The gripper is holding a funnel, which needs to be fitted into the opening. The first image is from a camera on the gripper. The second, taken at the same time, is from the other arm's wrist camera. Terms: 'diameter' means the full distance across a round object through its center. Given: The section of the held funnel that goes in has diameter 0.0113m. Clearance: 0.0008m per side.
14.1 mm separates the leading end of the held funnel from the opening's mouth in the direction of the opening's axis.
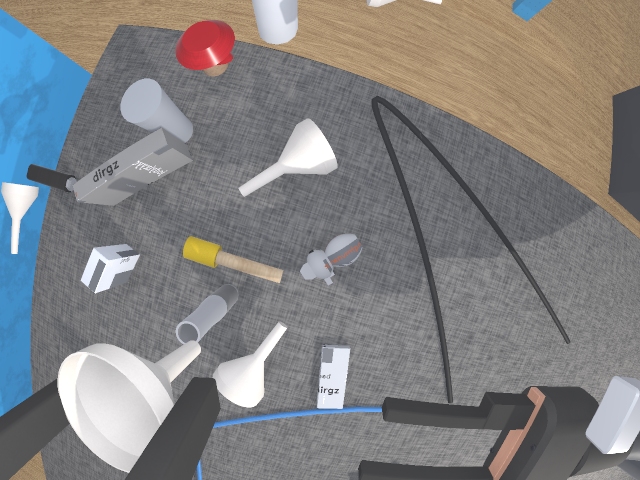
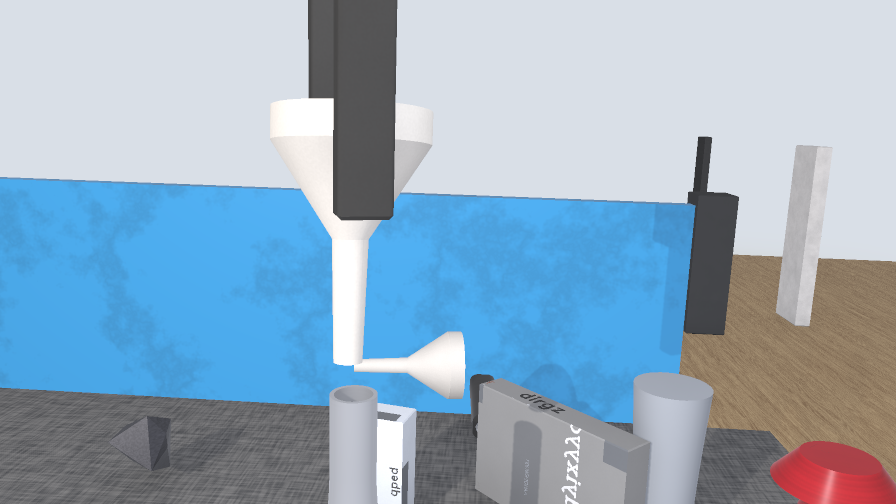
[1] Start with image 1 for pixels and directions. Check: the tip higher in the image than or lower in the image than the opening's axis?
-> lower

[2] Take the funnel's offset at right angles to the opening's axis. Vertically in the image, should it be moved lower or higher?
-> Higher

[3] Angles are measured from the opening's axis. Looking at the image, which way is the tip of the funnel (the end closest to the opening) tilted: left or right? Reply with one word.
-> right

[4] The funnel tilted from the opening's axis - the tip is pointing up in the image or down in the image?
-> down

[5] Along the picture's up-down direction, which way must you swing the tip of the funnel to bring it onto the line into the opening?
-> Upward
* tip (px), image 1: [193, 348]
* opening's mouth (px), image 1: [187, 333]
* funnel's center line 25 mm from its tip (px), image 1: [172, 365]
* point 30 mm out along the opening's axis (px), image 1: [168, 352]
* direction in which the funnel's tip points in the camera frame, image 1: [0.04, -0.02, 1.00]
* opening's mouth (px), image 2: [353, 394]
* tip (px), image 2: [347, 361]
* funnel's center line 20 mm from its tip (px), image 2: [349, 298]
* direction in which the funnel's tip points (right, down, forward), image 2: [-0.03, 1.00, 0.08]
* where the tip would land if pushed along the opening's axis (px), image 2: [347, 404]
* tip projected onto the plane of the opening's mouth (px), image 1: [201, 339]
